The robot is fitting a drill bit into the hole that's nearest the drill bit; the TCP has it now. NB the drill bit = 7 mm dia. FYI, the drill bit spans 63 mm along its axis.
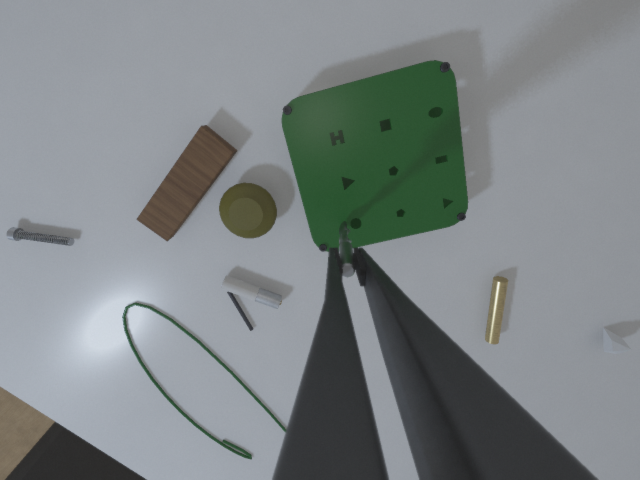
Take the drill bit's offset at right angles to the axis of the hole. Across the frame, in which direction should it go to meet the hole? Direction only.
right
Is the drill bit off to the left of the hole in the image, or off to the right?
It's off to the left.
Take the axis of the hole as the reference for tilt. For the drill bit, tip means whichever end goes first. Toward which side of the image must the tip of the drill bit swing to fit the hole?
Left
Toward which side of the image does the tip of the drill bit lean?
Right
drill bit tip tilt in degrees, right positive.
2.9
